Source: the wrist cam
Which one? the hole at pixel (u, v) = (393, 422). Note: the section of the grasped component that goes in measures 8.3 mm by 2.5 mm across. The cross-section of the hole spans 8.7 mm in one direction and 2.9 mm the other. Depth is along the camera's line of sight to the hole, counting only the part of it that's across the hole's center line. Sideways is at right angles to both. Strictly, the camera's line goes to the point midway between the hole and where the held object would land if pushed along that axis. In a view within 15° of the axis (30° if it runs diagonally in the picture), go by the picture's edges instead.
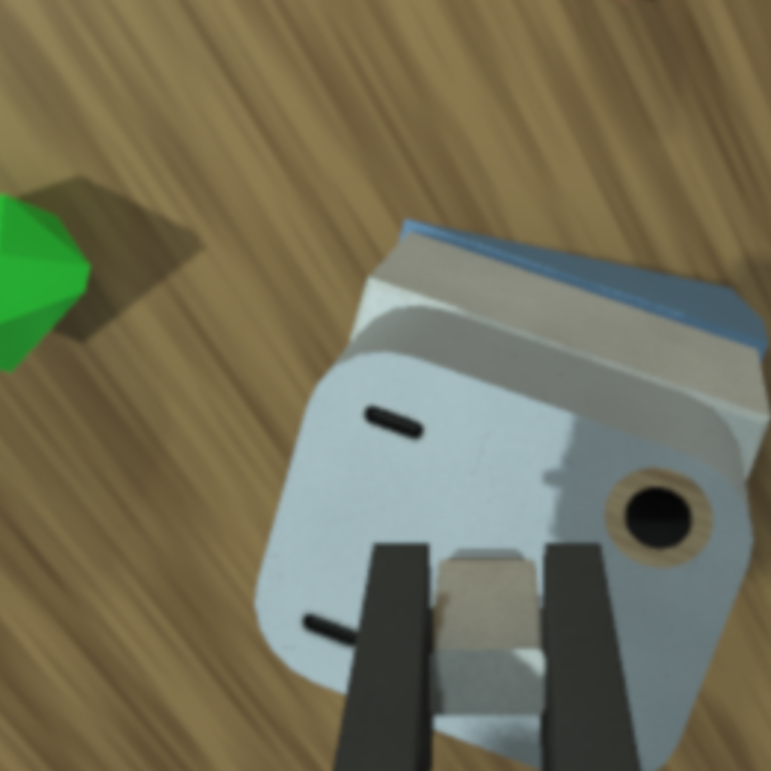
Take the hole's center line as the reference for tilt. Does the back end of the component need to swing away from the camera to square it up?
Yes

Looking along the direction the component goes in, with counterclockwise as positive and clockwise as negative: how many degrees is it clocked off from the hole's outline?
17°

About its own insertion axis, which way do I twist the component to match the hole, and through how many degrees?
Clockwise, through 17 degrees.

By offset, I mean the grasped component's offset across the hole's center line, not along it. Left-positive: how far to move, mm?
17.1 mm

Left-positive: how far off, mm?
-17.1 mm

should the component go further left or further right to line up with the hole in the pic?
further left

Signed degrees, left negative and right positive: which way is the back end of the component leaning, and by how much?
+5°

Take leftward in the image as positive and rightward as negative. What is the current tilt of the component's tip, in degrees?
5°

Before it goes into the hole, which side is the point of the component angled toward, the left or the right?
It's angled toward the left.
